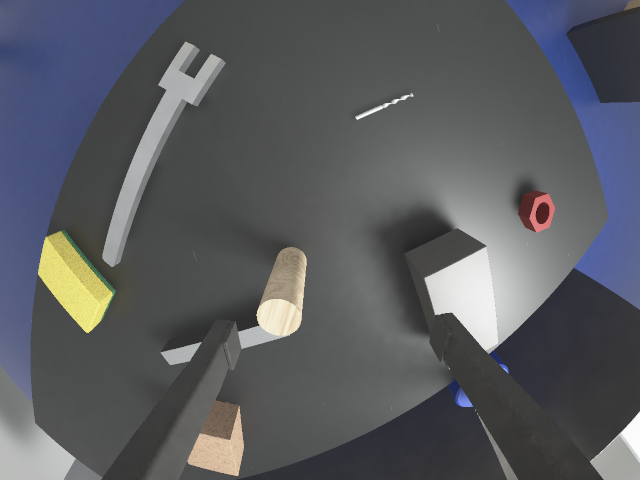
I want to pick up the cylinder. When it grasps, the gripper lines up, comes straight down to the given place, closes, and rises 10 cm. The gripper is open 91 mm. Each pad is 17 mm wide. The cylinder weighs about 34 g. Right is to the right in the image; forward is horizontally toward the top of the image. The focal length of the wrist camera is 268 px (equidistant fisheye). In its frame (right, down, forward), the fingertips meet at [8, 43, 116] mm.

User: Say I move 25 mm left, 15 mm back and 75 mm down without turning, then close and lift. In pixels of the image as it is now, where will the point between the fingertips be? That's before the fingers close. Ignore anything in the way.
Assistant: [295, 288]

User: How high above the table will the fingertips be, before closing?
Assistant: 59 mm

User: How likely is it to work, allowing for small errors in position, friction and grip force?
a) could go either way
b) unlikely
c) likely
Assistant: c

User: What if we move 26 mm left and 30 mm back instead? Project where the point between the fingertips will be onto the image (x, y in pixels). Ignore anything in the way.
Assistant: [285, 379]

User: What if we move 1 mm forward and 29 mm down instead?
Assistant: [333, 300]
